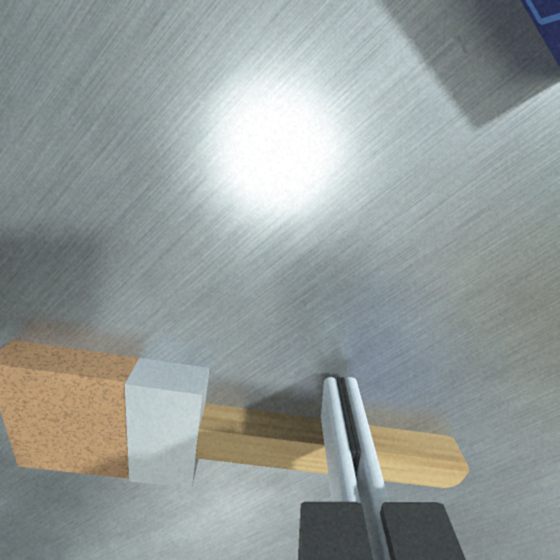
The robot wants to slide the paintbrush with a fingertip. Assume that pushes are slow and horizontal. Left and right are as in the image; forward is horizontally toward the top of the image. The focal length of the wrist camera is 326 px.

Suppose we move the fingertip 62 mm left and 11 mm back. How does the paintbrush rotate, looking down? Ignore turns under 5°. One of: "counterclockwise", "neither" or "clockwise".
neither

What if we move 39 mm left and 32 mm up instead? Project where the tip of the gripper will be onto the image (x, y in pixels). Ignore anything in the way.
(223, 484)

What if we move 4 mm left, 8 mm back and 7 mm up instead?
(327, 428)
